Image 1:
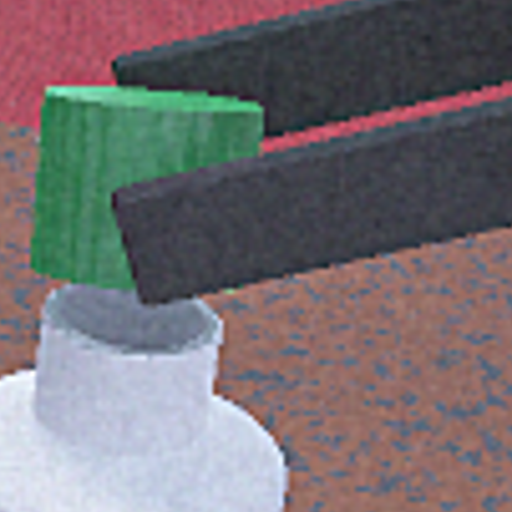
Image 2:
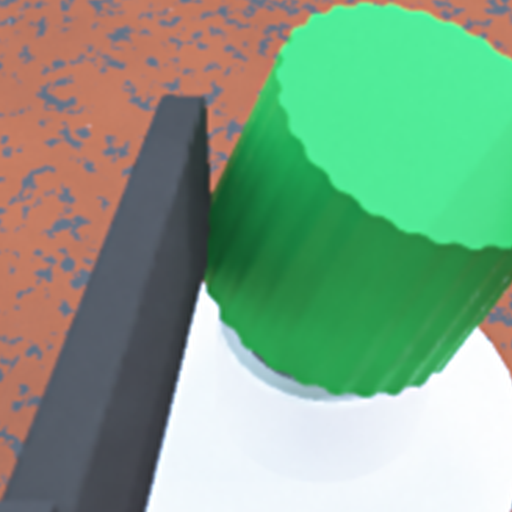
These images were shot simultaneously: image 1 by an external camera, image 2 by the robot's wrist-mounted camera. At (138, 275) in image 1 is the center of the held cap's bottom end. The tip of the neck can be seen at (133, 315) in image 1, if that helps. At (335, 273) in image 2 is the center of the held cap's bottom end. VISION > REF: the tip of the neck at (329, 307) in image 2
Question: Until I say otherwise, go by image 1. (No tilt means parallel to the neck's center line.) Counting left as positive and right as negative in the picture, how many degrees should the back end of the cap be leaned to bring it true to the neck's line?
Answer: -3°

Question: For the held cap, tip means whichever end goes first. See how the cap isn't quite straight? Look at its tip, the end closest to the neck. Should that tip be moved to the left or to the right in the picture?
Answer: Left

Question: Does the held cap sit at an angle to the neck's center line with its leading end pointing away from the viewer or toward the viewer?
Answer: Toward

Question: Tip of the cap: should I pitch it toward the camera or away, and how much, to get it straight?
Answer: Away, 18°

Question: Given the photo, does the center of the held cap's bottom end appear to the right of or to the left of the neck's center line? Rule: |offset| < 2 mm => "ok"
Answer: ok

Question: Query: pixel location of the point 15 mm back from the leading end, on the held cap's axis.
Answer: (146, 180)

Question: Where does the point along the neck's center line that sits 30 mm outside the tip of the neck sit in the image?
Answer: (156, 142)

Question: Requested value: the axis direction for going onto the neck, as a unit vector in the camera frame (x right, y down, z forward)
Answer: [-0.10, 0.87, 0.48]

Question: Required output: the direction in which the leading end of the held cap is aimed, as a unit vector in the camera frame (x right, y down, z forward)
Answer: [-0.07, 0.98, 0.20]

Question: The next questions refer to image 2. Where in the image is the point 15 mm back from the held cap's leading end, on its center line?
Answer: (383, 194)

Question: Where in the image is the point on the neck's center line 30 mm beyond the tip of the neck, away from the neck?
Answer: (346, 139)

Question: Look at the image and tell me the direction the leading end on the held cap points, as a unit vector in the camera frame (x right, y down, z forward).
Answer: [-0.38, 0.64, 0.67]

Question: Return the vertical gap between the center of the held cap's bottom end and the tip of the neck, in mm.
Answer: 7.0

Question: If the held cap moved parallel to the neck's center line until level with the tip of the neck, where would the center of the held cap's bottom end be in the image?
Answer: (331, 308)

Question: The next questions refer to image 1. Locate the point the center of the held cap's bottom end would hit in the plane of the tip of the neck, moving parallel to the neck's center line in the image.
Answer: (133, 314)
